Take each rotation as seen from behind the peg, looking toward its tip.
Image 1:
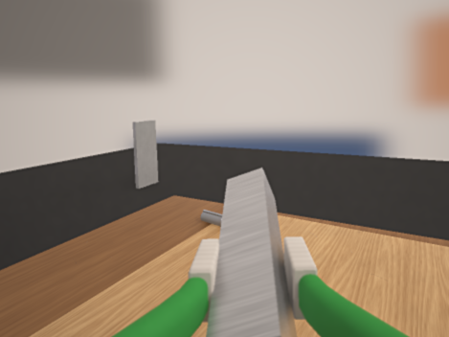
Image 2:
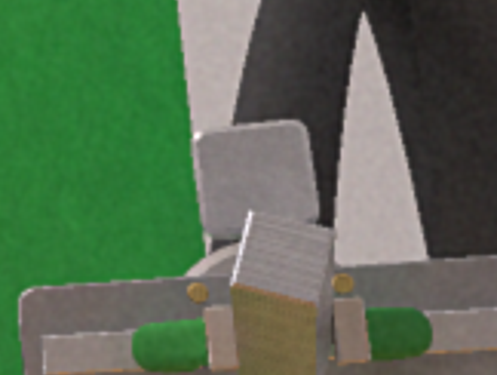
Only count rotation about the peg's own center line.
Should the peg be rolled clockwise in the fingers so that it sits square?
yes

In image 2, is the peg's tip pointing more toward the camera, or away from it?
toward
